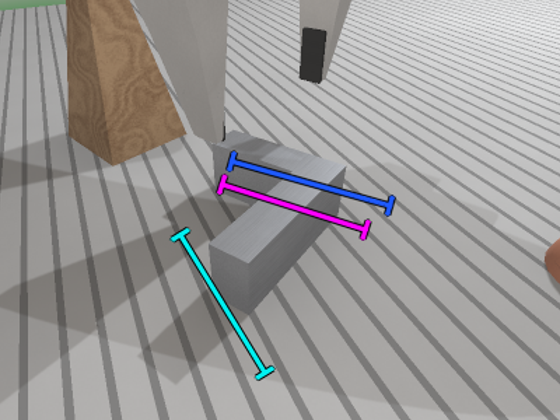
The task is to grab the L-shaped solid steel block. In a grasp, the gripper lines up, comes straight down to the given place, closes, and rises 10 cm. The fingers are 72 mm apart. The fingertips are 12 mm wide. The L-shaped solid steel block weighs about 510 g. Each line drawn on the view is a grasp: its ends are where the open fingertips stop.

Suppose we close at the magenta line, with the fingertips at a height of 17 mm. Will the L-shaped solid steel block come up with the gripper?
Yes
